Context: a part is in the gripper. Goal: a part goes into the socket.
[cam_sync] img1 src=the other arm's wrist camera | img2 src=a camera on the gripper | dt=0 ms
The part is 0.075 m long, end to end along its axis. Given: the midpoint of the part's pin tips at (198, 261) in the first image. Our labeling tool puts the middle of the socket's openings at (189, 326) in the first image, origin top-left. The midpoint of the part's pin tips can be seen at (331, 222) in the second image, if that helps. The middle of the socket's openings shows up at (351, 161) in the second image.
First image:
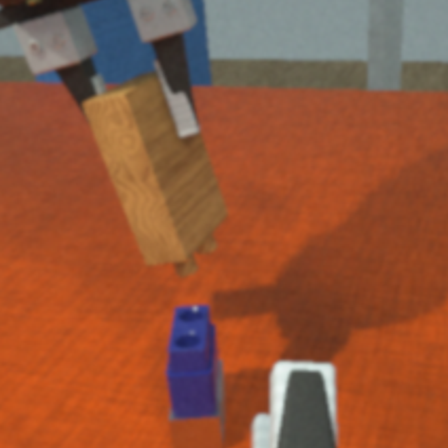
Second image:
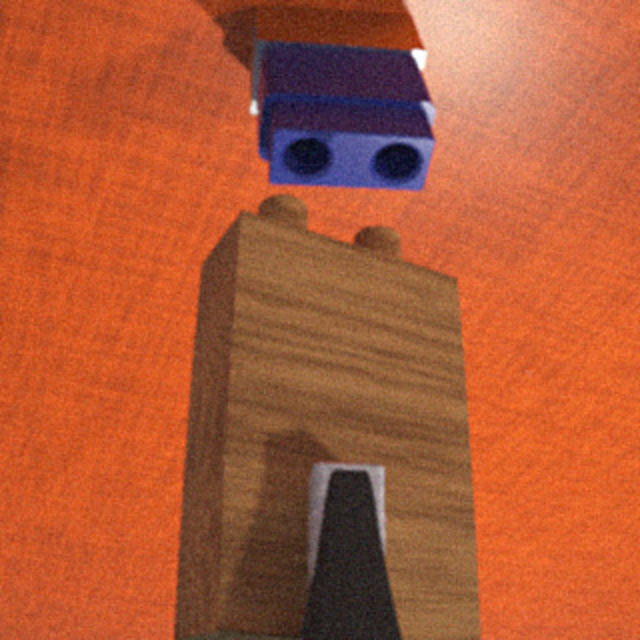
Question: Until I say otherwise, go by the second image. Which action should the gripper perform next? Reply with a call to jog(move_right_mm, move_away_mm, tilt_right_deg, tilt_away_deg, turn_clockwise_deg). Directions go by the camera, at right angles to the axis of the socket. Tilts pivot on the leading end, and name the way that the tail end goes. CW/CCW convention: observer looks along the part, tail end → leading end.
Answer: jog(5.9, 7.6, 7, -12, -21)
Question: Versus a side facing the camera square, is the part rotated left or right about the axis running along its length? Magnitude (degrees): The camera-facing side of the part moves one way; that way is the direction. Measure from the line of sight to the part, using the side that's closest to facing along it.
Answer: right, 29°
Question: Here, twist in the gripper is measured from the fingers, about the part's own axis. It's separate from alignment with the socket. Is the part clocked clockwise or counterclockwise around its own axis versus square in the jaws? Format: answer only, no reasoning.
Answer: clockwise
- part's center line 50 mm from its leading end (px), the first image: (156, 147)
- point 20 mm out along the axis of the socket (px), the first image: (184, 285)
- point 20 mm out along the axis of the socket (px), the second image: (363, 223)
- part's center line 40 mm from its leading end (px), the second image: (330, 427)
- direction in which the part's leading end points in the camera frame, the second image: [0.00, -0.89, 0.46]
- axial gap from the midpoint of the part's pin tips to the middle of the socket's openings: 26.5 mm
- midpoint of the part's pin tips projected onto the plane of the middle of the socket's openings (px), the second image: (319, 138)
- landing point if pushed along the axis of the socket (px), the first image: (204, 316)
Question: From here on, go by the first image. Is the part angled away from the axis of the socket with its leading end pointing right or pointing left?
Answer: right
